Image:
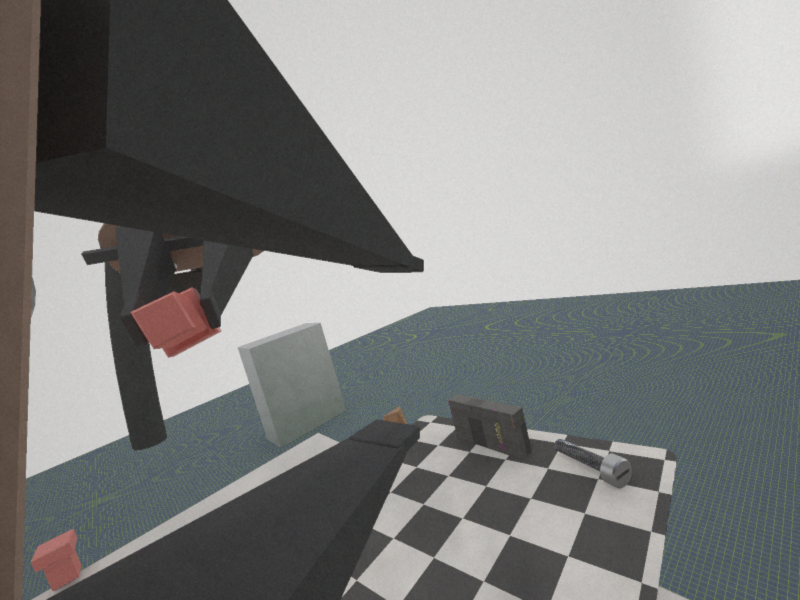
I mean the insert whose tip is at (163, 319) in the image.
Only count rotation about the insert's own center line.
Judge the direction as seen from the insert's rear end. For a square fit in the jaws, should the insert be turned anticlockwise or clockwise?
Anticlockwise
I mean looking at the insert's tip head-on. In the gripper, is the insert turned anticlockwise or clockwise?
Anticlockwise
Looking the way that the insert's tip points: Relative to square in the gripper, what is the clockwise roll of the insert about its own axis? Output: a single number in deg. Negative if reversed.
+16
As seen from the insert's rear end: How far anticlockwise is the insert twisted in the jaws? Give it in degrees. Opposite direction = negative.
-16
